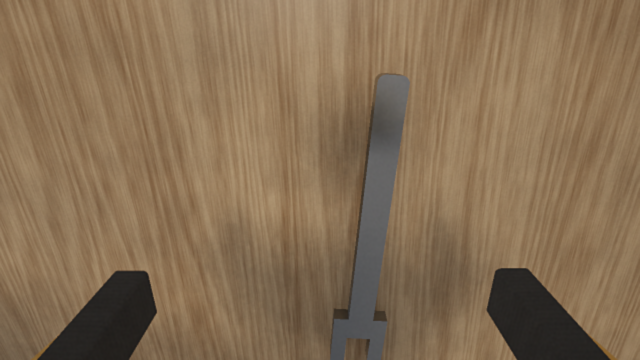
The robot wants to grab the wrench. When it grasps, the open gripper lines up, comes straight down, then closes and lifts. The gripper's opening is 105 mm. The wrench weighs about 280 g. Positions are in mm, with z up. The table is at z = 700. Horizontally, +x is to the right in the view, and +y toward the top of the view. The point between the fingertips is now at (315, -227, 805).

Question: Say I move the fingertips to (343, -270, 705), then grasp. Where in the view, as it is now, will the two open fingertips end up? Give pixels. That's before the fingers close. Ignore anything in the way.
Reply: (280, 239) and (448, 238)

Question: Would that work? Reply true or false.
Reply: true
